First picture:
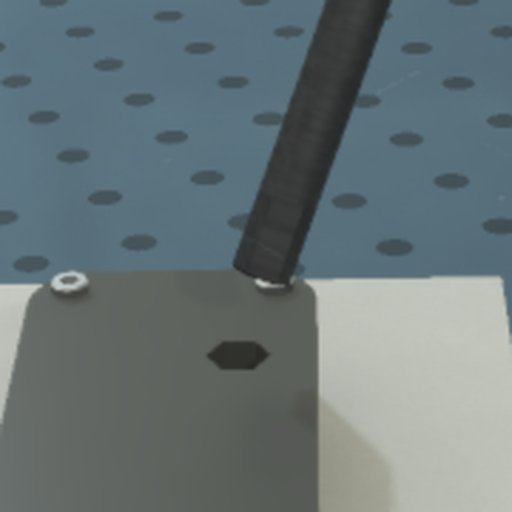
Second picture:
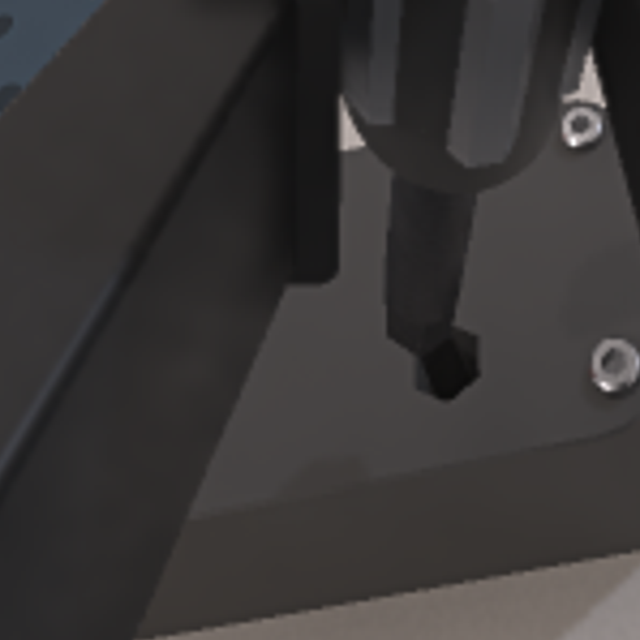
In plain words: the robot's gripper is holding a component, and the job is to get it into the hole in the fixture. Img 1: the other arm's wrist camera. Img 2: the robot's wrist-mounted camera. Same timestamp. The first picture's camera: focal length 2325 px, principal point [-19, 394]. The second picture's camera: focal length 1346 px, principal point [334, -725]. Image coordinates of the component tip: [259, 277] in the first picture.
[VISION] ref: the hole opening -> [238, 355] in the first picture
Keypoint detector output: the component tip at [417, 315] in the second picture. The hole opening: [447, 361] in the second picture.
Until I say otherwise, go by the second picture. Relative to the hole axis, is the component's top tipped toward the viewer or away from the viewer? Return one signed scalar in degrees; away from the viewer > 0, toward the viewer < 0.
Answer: -27

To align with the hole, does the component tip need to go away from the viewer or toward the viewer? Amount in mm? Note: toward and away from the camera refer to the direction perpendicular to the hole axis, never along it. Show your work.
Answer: The second picture: lower end at [417, 315], hole at [447, 361]
The first picture: lower end at [259, 277], hole at [238, 355]
Let g be the gap along the axis, d the offset away from the second picture's camera, and s the offset to the right in the second picture
s ≈ -0.8 mm
In the second picture it looks 4.5 mm out along the axis: 0.62 g + 0.78 d = 4.5
In the first picture it looks 9.4 mm out along the axis: 0.87 g - 0.17 d + 0.47 s = 9.4
Solving: g = 10.7 mm, d = -2.7 mm
Answer: 2.7 mm away

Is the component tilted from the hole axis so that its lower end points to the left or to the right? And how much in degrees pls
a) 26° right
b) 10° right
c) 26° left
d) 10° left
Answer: d

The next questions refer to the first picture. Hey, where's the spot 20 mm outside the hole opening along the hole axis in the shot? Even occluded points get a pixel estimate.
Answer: [234, 209]

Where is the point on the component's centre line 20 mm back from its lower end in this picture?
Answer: [315, 120]

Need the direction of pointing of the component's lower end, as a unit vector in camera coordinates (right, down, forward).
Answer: [-0.31, 0.93, 0.21]

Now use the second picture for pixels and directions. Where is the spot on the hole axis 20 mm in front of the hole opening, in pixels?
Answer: [385, 219]

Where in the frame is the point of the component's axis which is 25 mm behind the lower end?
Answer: [430, 216]

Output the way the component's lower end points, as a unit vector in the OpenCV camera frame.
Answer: [-0.01, 0.81, 0.59]

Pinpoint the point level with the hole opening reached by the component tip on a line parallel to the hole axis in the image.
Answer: [450, 390]

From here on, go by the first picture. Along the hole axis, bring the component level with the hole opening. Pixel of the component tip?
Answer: [261, 353]
